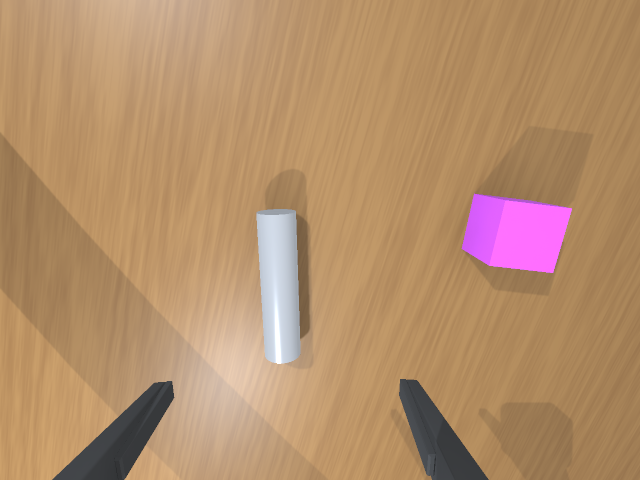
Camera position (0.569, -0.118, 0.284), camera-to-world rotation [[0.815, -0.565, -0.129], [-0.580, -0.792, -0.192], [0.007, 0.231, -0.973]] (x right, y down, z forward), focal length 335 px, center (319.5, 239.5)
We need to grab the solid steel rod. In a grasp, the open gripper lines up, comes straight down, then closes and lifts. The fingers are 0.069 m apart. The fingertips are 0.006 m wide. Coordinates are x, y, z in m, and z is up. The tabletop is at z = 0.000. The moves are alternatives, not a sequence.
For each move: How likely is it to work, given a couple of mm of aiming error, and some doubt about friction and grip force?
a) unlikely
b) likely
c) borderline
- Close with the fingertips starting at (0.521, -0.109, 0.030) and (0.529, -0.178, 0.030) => a
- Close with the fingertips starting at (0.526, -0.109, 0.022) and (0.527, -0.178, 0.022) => a
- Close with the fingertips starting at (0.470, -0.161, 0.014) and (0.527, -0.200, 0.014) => b
